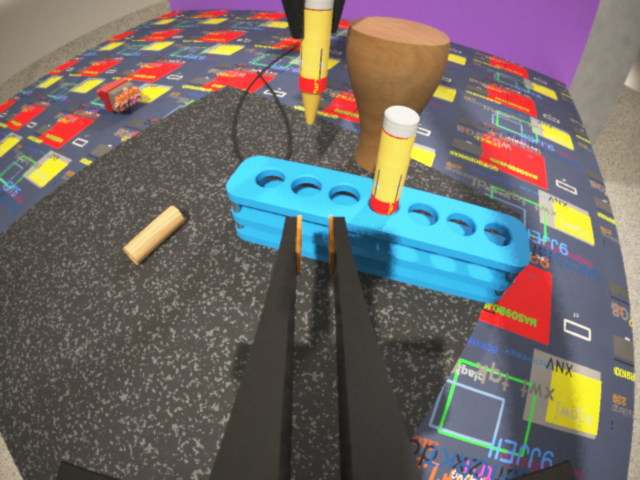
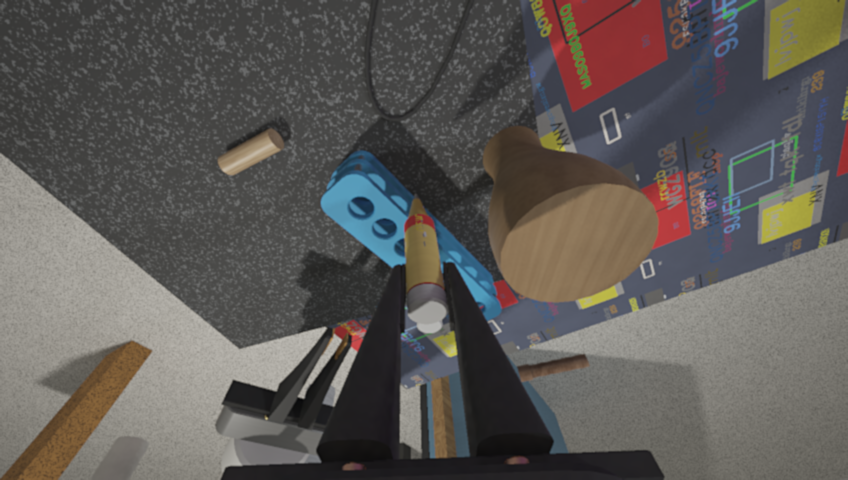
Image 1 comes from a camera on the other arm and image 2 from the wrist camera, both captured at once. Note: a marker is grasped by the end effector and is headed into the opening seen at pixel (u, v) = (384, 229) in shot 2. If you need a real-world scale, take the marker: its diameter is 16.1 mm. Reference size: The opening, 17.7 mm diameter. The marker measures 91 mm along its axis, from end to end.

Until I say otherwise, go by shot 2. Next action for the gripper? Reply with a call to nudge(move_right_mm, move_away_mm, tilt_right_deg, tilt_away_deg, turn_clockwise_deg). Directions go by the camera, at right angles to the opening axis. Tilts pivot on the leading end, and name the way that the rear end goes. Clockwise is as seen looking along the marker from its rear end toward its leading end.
nudge(-19.3, 34.7, -2, -1, 0)
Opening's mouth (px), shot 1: (306, 185)
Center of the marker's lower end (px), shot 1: (309, 133)
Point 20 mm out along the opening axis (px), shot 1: (306, 157)
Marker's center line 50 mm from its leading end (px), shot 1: (314, 61)
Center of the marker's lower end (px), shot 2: (415, 194)
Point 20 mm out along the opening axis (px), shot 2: (383, 246)
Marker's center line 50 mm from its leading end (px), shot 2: (421, 246)
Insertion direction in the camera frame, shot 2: [-0.01, -0.60, 0.80]
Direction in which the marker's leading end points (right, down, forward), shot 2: [-0.05, -0.62, 0.79]
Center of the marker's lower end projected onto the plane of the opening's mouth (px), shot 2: (415, 187)
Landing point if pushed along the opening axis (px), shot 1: (309, 146)
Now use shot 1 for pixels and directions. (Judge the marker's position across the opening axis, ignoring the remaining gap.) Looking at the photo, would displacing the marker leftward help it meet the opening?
Yes
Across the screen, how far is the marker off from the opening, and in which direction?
1.9 mm to the right
